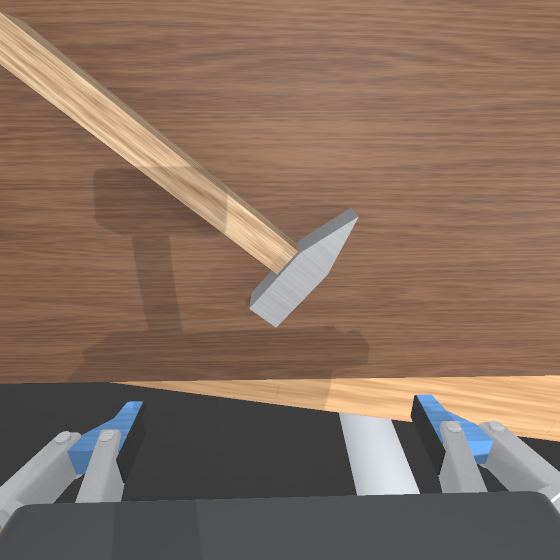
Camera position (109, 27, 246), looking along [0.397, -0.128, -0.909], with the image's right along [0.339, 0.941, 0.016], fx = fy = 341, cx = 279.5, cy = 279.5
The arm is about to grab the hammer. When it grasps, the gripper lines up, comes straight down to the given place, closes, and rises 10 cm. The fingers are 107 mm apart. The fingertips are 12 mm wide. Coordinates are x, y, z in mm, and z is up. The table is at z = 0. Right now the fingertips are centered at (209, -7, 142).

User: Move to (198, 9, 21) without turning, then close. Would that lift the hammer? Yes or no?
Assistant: Yes

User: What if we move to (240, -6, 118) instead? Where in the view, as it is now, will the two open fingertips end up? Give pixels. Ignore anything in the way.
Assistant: (195, 419) and (407, 414)

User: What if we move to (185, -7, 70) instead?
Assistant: (170, 285) and (358, 281)
